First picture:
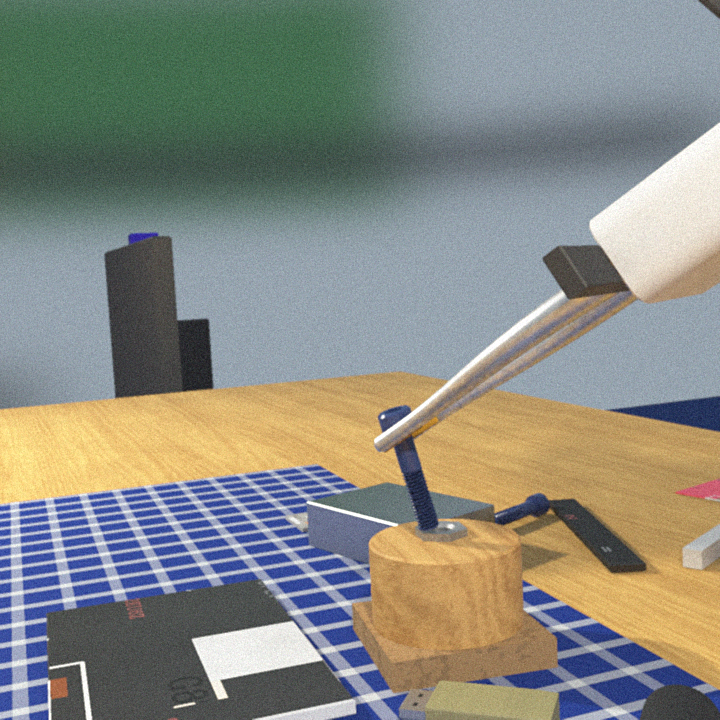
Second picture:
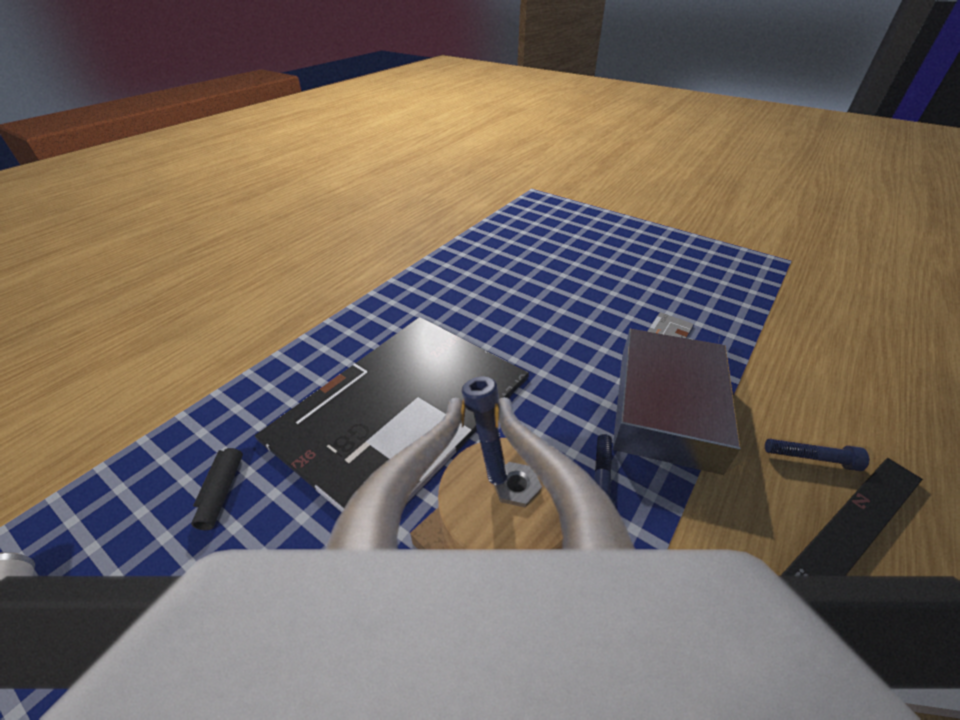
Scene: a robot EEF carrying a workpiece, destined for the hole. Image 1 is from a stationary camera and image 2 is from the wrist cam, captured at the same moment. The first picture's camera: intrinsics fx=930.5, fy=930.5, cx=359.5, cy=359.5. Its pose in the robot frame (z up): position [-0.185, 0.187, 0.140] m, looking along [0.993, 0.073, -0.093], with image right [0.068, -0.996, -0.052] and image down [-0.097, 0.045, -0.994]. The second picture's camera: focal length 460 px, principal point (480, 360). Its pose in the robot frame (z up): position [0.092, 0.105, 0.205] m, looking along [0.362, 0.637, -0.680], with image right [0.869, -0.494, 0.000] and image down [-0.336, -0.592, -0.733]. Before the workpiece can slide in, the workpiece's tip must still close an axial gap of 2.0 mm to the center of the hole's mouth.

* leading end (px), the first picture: (429, 527)
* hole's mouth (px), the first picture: (441, 527)
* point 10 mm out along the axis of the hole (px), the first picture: (439, 501)
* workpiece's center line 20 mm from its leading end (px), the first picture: (413, 476)
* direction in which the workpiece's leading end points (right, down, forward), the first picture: [0.29, 0.95, 0.13]
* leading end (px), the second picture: (497, 477)
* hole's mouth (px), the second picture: (517, 481)
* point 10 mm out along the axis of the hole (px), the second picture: (518, 467)
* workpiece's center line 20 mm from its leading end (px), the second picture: (490, 440)
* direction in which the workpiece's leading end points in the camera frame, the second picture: [0.17, 0.83, 0.53]
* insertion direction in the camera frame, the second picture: [0.00, 0.73, 0.68]
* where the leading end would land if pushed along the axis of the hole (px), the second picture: (497, 480)
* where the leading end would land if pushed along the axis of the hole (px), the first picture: (429, 532)

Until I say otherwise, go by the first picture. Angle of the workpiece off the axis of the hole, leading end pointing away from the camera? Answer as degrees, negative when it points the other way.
3

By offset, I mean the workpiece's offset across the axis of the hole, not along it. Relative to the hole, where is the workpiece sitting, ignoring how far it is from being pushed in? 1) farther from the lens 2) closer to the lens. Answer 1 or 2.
2

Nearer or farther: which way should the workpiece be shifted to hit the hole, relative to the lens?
Farther

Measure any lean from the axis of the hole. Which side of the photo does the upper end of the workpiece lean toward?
The left.

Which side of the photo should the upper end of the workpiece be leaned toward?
The right.
